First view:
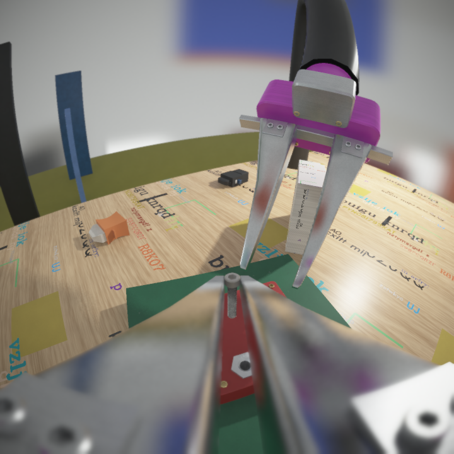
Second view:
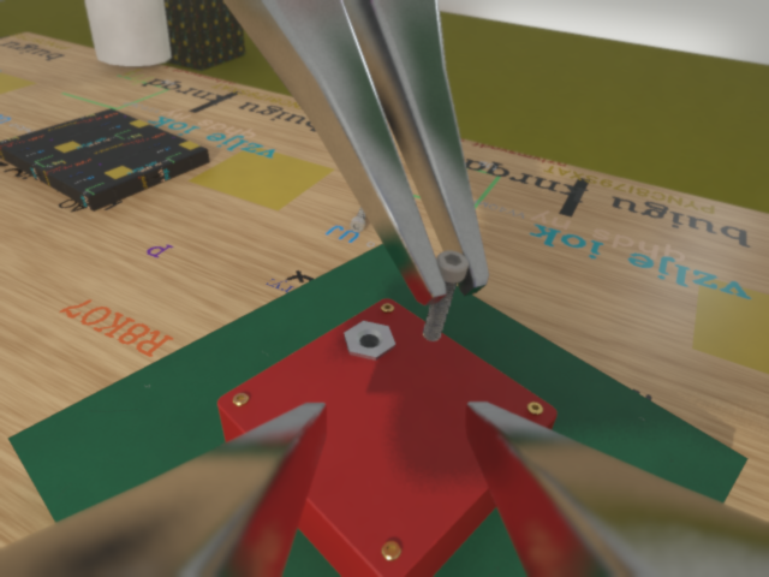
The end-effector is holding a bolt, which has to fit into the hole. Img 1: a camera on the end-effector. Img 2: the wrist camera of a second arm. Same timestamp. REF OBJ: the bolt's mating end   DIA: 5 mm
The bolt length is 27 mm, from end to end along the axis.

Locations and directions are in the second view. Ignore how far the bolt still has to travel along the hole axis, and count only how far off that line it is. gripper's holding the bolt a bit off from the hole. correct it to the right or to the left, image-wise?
to the left
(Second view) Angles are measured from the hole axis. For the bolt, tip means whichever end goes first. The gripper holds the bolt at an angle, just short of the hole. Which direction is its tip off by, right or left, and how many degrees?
Left, 5 degrees
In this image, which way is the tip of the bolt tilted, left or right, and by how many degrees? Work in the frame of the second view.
Left, 5 degrees
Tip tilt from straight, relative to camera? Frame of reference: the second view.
5° away from the camera.
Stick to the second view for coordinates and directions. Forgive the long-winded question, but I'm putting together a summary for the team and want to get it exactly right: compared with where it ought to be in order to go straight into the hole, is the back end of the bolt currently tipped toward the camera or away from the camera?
Toward
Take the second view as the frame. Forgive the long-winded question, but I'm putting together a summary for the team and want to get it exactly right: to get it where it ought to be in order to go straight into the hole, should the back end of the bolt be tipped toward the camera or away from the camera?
Away
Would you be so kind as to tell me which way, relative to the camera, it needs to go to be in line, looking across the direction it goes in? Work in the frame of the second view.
Away from the camera
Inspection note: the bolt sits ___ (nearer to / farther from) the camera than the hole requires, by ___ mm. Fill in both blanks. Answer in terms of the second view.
Nearer to, 15.4 mm
